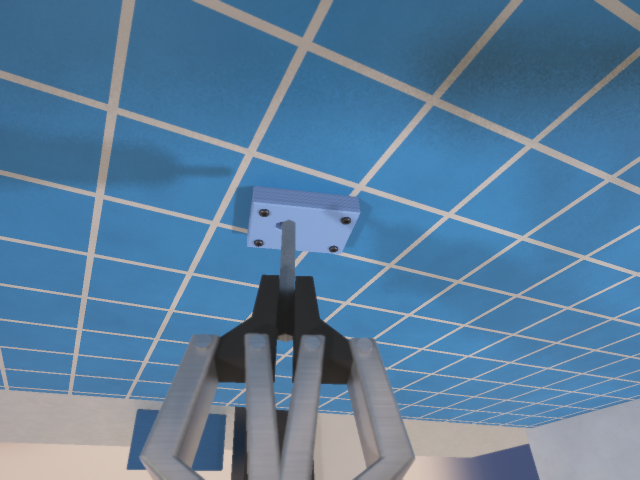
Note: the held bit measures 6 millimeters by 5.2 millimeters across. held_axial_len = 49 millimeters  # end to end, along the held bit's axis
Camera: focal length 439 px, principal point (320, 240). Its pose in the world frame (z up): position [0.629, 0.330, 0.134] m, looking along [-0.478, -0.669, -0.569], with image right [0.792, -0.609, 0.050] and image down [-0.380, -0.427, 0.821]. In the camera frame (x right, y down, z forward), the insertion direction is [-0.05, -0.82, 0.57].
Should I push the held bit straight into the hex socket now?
No. Swing the held bit's rear end 6 degrees away from the viewer, pivoting on its leading end. Turn it 8 degrees clockwise, as seen from its rear end. Move the held bit 2.9 mm to the left and 29.6 mm away from the viewer. Then slide it straight in.

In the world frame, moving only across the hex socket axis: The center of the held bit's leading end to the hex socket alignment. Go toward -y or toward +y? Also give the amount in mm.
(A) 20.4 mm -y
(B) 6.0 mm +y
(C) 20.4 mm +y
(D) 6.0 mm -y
A

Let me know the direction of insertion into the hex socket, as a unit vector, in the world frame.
[0.00, 0.00, -1.00]

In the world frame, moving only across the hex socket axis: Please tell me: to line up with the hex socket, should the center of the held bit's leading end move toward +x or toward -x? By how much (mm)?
21.6 mm -x

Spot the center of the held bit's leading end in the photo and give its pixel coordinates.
(288, 224)

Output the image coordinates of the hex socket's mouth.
(282, 226)

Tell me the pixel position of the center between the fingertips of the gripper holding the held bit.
(287, 289)

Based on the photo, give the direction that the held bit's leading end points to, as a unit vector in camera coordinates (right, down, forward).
[-0.02, -0.75, 0.66]

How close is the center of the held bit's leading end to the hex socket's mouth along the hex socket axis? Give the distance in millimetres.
20.8 mm

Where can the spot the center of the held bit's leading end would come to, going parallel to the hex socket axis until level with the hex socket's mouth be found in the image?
(288, 184)
